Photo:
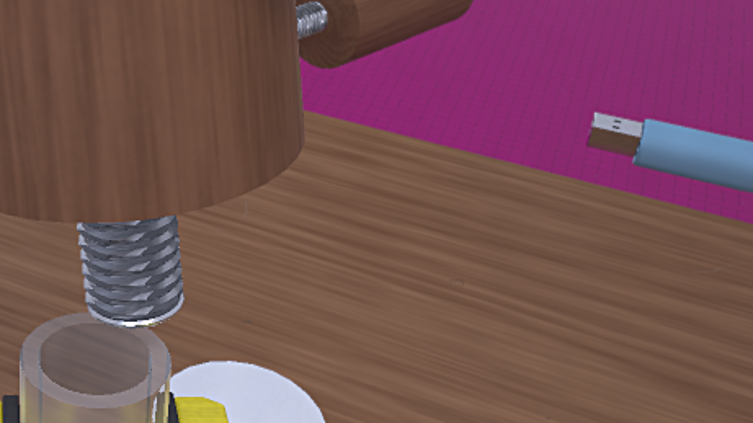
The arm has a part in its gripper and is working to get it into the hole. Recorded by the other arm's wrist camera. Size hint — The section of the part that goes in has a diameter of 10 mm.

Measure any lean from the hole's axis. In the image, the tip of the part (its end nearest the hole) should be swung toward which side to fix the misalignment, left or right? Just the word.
left

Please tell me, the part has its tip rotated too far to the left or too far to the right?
Too far to the right.

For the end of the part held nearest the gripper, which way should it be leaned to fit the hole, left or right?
right

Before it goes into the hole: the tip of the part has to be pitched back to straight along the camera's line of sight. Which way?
Away from the lens

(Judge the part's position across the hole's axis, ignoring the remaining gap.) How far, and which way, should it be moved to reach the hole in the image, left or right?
3.8 mm left

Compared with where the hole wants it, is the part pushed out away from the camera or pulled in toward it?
Pushed out
